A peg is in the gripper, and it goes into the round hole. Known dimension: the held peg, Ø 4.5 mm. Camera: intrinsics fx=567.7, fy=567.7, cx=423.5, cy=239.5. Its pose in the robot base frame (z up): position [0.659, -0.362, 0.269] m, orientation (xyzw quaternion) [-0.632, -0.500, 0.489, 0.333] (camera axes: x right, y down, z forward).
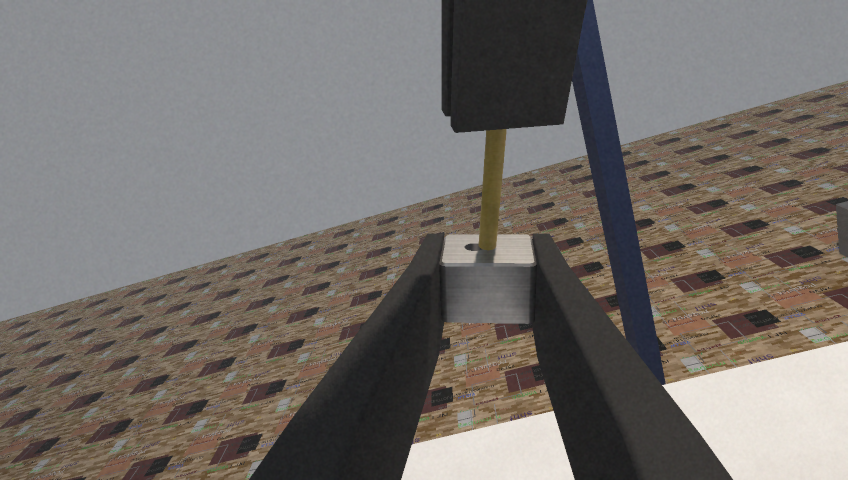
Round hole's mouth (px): (474,247)
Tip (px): (487,245)
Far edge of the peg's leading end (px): (487,240)
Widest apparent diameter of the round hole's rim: 20 px
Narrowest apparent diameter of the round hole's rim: 8 px
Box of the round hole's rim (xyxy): [464, 243, 484, 250]
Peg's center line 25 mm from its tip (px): (494,155)
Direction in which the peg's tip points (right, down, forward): [0.00, 0.82, 0.57]
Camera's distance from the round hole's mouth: 14.5 cm
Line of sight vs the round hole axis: 67°
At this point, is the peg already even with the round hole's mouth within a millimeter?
Yes
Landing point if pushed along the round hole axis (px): (487,247)
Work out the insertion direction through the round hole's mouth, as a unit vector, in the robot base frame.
[-0.07, -0.24, -0.97]
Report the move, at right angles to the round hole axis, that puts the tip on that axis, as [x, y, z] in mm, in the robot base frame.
[-0.7, -3.1, 0.8]
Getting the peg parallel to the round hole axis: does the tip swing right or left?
Right
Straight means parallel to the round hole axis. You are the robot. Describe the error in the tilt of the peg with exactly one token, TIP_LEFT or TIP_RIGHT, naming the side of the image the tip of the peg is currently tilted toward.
TIP_LEFT
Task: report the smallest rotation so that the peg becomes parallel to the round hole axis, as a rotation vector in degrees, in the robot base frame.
[2, -12, 3]
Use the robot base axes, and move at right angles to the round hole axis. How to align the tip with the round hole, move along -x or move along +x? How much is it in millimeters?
-x, 0.7 mm
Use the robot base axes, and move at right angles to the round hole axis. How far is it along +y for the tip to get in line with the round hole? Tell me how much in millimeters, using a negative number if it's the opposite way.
-3.1
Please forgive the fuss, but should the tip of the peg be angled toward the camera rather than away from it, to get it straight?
Yes
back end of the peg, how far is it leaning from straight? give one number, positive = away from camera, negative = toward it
-12°
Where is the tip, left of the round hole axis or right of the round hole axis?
Right
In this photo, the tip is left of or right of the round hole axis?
Right
